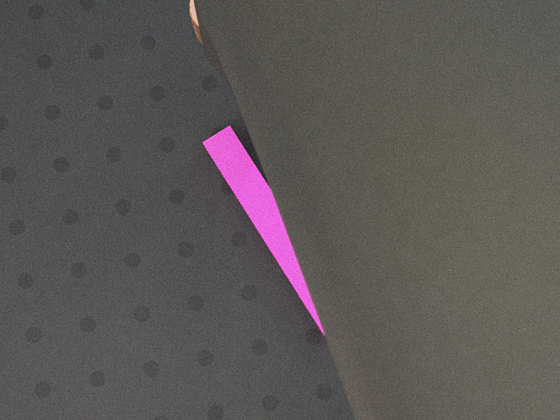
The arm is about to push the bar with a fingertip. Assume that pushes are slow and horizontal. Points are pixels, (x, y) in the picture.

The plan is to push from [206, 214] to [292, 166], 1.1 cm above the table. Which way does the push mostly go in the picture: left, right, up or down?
right

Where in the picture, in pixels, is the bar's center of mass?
[279, 235]

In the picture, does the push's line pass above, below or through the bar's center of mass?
Above it

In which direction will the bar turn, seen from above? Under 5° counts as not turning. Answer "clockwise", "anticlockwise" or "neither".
clockwise
